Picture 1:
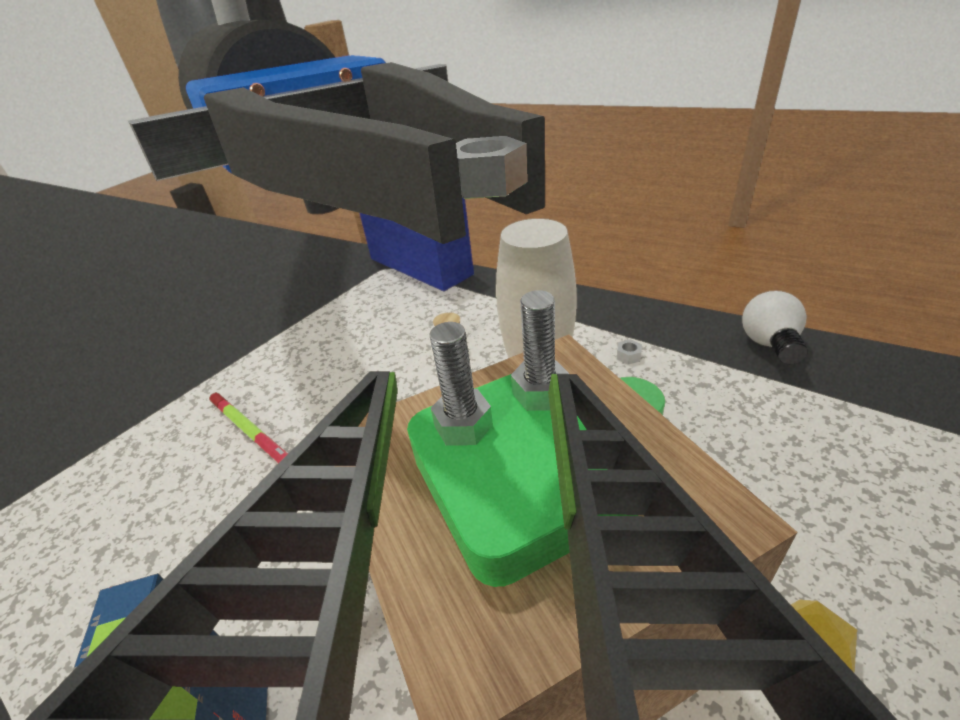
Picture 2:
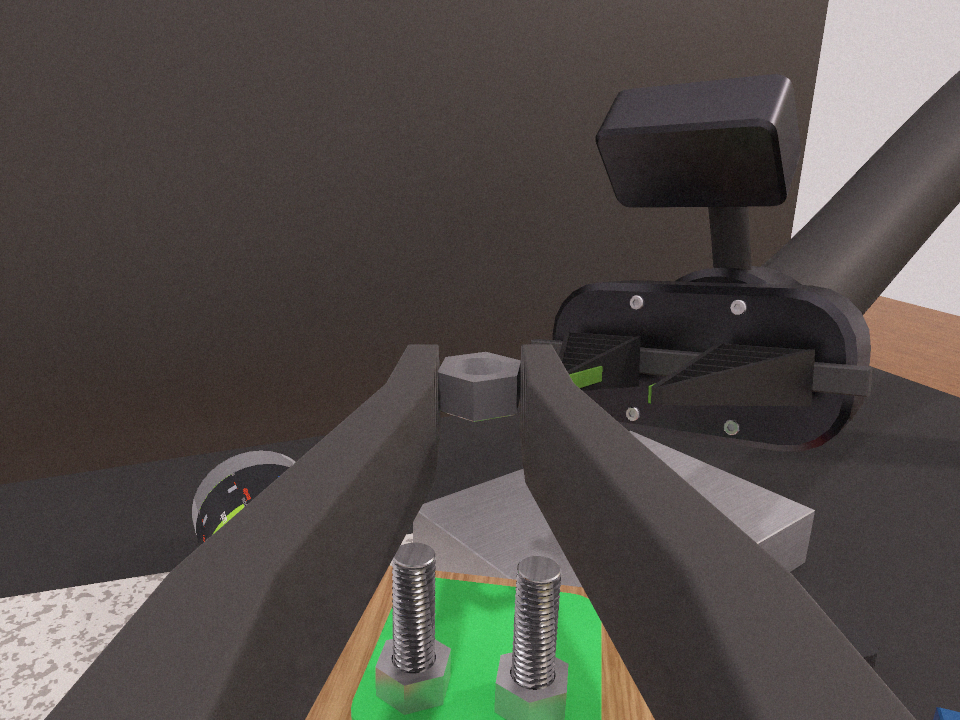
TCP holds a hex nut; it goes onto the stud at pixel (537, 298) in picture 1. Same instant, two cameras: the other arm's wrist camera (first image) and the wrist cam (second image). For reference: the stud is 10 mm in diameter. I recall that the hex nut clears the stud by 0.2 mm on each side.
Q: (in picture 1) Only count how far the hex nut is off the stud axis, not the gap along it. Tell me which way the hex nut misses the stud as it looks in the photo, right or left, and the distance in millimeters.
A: Left, 11.0 millimeters
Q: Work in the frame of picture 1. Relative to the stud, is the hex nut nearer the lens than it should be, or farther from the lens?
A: Nearer
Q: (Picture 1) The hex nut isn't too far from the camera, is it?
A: No, it isn't.
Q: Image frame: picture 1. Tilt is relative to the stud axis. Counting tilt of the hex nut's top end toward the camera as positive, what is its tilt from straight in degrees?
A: -2°
